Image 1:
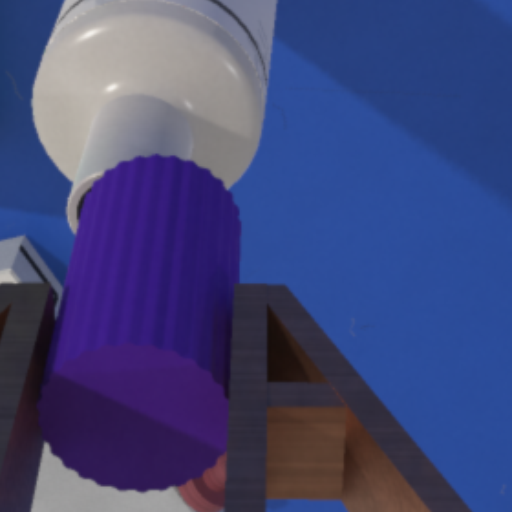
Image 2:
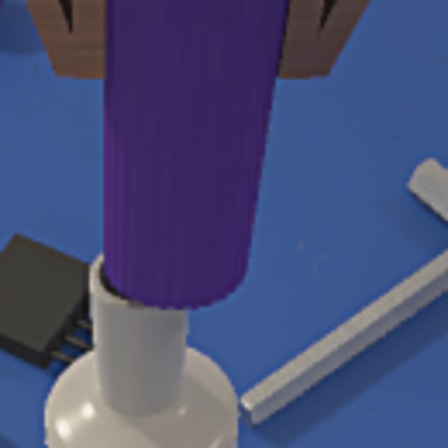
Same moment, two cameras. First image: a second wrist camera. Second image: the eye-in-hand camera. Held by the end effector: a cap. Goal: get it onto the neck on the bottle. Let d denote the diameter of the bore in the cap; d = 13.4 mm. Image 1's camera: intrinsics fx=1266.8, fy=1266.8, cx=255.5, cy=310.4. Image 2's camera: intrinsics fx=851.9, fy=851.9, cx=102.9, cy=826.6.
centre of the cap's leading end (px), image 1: (161, 224)
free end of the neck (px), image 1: (122, 218)
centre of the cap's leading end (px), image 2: (175, 263)
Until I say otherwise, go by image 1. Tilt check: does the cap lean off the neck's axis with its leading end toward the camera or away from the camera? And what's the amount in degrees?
away, 4 degrees
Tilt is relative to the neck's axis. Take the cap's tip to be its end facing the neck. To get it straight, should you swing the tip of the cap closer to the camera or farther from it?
closer
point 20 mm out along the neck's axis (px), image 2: (136, 74)
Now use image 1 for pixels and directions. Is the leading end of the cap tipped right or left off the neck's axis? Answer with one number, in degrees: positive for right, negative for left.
-2
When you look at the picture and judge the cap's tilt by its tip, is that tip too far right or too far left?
The tip is too far left.
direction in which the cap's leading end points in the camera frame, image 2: [0.00, 0.42, 0.91]
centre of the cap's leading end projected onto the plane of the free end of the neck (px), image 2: (175, 270)
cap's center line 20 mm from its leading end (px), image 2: (191, 53)
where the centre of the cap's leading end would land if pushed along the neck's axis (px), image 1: (162, 219)
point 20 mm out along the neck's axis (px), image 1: (91, 341)
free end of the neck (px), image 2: (139, 272)
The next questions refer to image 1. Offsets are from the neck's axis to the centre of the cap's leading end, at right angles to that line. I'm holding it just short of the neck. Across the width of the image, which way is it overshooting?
To the right.
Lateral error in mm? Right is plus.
4 mm
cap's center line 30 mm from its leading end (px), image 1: (136, 409)
